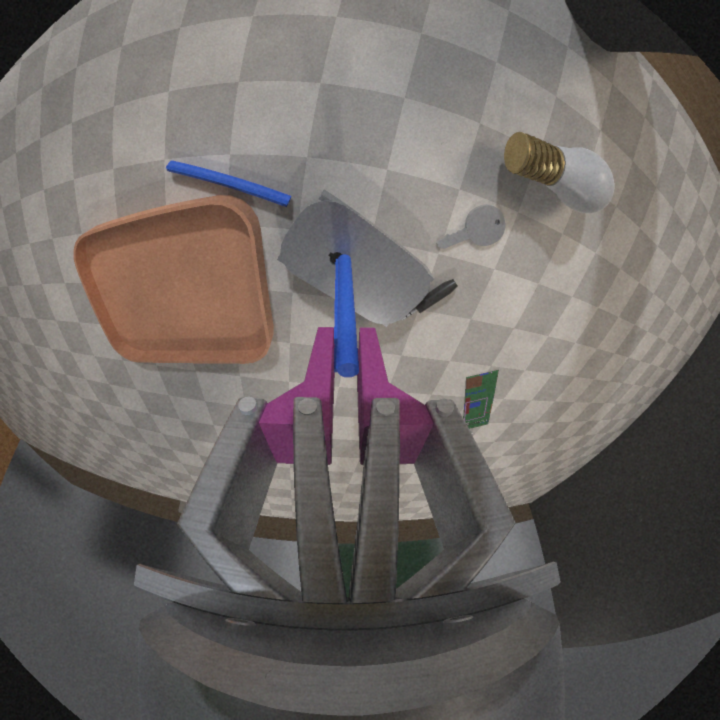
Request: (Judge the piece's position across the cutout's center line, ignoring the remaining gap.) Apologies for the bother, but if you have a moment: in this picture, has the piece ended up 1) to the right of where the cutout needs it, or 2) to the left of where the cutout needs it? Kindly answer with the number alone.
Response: 1
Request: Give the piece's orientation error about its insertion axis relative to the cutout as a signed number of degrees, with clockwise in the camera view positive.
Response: -35°
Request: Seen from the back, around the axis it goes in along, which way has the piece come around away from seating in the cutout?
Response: Counterclockwise
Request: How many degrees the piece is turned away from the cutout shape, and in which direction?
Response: 35° counterclockwise
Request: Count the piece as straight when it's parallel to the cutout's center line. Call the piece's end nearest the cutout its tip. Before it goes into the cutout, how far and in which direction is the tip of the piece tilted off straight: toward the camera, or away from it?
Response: 3° toward the camera
